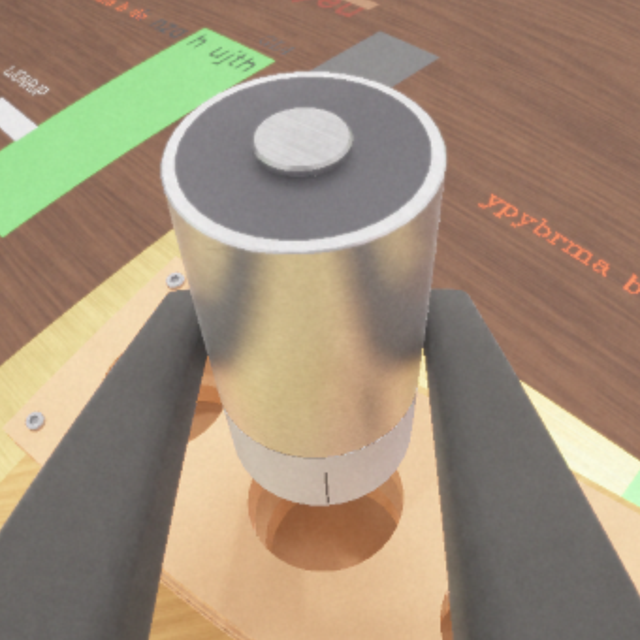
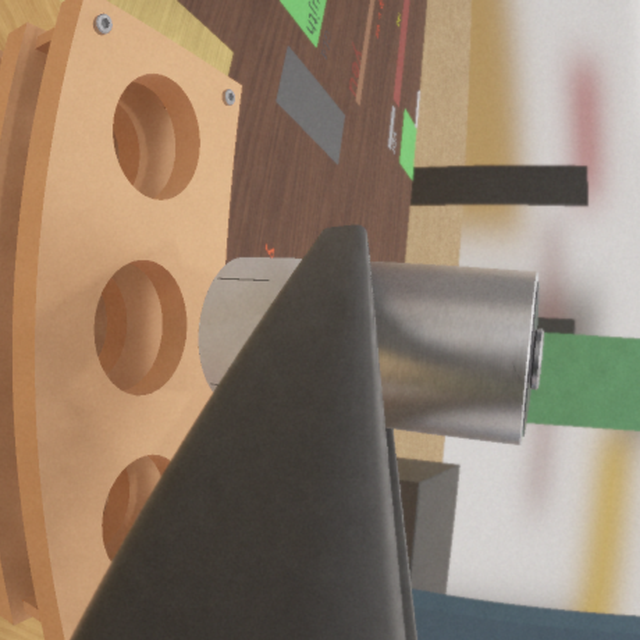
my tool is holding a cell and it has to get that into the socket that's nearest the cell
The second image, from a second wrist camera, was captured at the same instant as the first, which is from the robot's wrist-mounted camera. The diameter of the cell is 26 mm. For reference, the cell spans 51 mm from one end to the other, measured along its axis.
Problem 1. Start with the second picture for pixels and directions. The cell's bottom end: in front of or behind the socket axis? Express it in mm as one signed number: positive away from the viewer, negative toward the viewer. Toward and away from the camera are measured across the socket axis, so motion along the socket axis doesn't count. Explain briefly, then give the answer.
The second picture: tip at (240, 330), socket at (144, 327)
The first picture: tip at (321, 423), socket at (325, 497)
Let g be the gap along the axis, d the offset away from the second picture's camera, and s the offset downward in the second picture
s ≈ -0.3 mm
In the second picture it looks 17.1 mm out along the axis: 0.71 g + 0.7 d = 17.1
In the first picture it looks 1.8 mm across the axis (right is positive): 0.76 d + 0.65 s = 1.8
Solving: g = 21.5 mm, d = 2.6 mm
Final answer: +2.6

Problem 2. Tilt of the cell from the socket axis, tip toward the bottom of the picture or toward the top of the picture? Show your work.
Tip at (240, 330)
50 mm back along its center line: (532, 359)
If it were straight, that would be at (533, 345)
The difference has a component of 13.3 px toward the bottom of the picture
At about 6.78 px/mm, that's 13.3 / 6.78 = 2.0 mm
Its rear end leans asin(2.0 / 50) = 2° that way, so its tip points toward the top of the picture
Final answer: Up

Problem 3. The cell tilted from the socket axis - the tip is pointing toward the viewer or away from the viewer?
Toward

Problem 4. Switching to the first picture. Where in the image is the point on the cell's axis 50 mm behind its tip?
(302, 146)

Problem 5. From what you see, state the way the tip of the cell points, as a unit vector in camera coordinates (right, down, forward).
[0.00, 0.59, 0.81]

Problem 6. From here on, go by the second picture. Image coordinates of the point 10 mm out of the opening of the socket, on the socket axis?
(182, 329)

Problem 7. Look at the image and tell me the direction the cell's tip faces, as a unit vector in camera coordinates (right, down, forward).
[-0.95, -0.10, 0.29]

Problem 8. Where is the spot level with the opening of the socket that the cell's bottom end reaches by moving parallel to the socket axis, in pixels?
(153, 326)

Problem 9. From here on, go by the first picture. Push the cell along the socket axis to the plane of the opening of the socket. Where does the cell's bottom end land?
(333, 485)

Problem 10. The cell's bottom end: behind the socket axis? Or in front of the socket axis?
Behind

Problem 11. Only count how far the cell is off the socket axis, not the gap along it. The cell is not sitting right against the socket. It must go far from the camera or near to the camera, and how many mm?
Near to the camera, by 2.0 mm.
